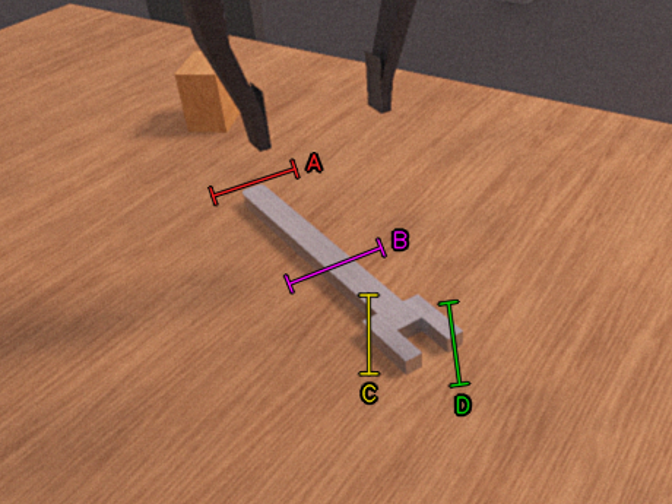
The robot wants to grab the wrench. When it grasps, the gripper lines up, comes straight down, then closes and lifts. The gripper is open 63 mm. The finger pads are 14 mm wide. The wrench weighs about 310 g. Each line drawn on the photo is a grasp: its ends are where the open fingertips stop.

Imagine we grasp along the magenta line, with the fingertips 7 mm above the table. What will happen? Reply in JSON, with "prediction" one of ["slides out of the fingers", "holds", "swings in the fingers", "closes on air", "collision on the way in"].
{"prediction": "holds"}
